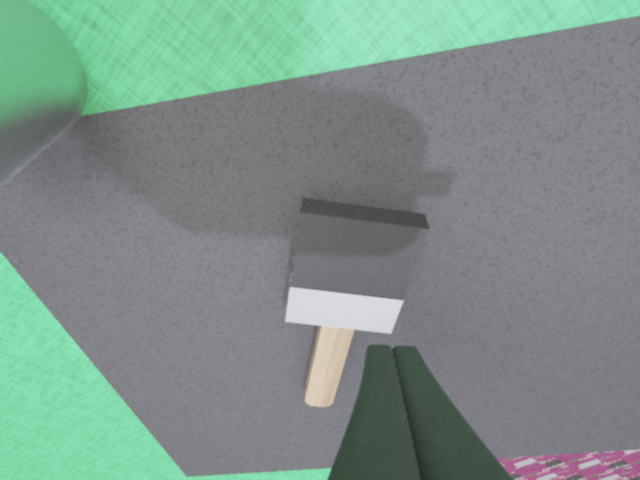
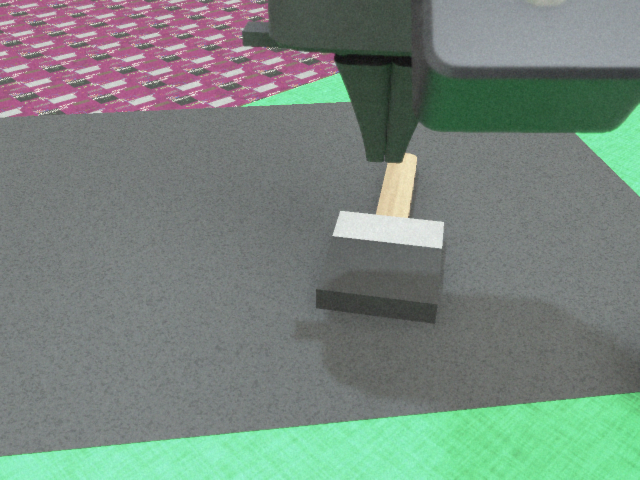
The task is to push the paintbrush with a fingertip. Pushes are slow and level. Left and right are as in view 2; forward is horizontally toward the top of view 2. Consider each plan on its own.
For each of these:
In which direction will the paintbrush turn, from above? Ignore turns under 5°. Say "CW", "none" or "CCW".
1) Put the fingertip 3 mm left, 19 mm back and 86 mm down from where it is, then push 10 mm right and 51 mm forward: none
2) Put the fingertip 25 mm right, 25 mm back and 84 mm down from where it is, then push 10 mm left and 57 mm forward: none
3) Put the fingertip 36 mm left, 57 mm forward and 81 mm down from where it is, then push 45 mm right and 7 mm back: CCW
